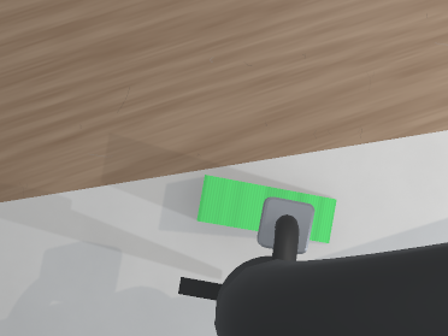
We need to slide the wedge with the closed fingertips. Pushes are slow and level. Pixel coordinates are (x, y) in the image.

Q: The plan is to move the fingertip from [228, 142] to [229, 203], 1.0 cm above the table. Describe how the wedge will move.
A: It slides, and turns counterclockwise by about 15° (seen from above).
